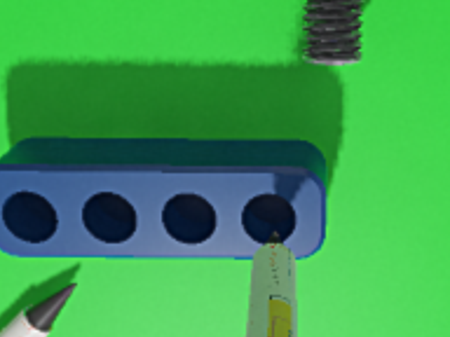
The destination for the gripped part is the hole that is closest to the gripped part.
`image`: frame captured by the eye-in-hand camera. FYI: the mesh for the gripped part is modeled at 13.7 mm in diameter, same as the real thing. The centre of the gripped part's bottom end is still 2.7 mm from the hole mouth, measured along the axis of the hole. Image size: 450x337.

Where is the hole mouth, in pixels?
(268, 219)
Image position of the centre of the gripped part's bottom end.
(274, 233)
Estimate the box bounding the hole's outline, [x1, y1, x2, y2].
[241, 193, 296, 245]
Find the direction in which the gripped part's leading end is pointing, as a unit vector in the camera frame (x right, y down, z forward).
[-0.04, -0.49, 0.87]
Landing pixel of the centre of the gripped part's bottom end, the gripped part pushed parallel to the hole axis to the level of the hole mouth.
(275, 230)
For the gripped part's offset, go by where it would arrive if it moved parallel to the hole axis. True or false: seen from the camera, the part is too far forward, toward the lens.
False
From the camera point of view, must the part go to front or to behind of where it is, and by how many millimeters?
To front, 3.6 mm
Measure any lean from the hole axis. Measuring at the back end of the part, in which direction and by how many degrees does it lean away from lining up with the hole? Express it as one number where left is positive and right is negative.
-2°
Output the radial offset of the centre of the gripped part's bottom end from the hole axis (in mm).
4.5
